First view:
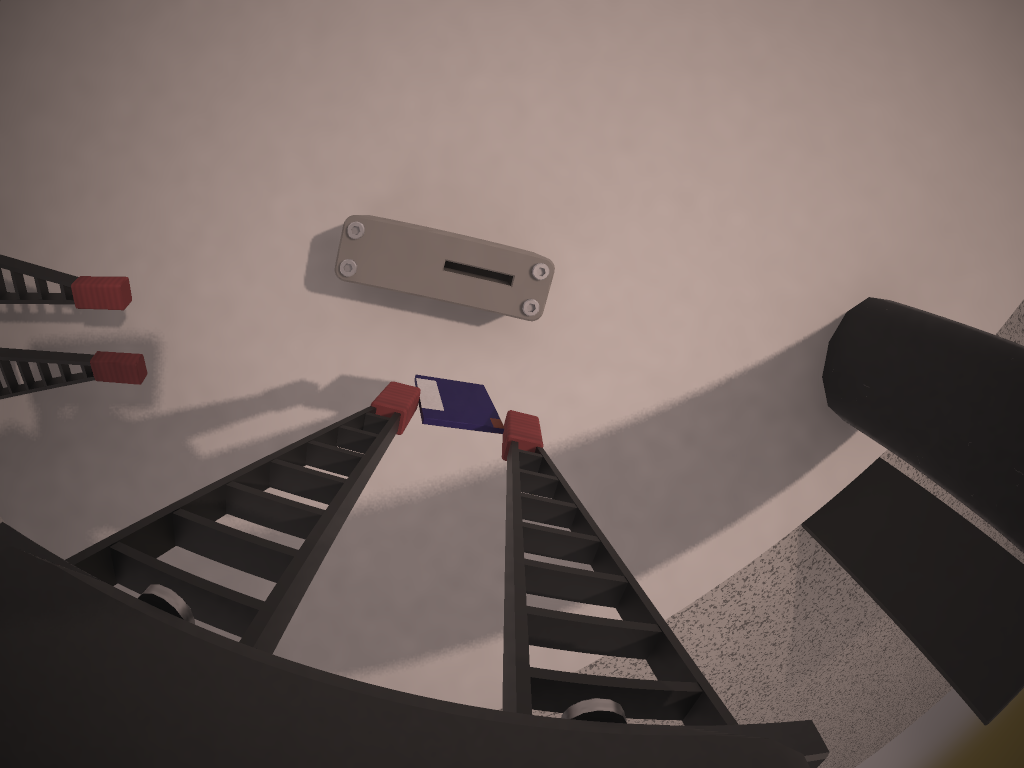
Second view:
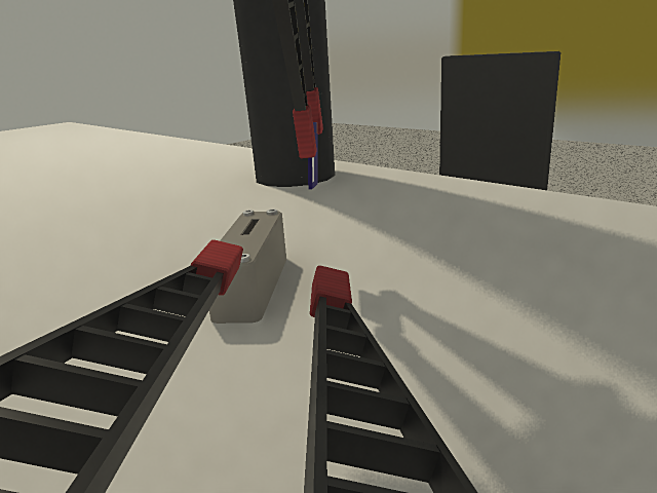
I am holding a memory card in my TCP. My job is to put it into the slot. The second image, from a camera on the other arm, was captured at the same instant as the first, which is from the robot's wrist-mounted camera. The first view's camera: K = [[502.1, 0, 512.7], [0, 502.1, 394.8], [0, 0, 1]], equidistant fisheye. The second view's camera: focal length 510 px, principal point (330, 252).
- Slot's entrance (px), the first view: (478, 273)
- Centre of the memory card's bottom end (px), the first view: (449, 382)
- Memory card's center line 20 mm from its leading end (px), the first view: (458, 407)
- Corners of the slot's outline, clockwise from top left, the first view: (445, 260), (513, 276), (510, 286), (443, 270)
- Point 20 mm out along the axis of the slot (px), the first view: (482, 280)
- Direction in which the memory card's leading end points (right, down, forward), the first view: [-0.25, -0.41, 0.88]
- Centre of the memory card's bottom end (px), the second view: (313, 186)
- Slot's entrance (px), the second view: (250, 226)
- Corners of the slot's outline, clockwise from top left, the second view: (252, 219), (258, 218), (248, 234), (241, 234)
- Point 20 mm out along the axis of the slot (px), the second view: (245, 190)
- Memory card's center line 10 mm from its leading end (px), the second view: (313, 166)
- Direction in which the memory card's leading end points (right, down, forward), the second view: [0.00, 0.97, 0.24]
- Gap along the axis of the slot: 21.3 mm
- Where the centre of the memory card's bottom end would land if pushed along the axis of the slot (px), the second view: (316, 226)
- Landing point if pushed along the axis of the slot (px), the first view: (449, 364)
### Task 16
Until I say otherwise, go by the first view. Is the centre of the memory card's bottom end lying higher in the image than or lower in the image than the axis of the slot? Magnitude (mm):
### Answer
Lower, 34.2 mm
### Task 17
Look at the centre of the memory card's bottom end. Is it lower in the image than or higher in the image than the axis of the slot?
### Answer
Lower
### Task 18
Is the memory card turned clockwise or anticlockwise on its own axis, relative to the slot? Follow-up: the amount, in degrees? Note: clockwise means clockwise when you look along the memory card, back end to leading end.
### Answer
0.0°
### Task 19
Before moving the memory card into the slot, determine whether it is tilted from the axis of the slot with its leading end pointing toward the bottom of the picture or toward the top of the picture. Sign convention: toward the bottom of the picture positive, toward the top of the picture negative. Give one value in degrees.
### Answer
-4.7
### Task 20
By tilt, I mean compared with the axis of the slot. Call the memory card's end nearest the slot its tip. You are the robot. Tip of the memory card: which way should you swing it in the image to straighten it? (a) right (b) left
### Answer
a
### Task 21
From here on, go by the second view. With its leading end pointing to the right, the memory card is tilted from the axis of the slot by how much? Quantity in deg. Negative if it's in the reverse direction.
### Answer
-4.3
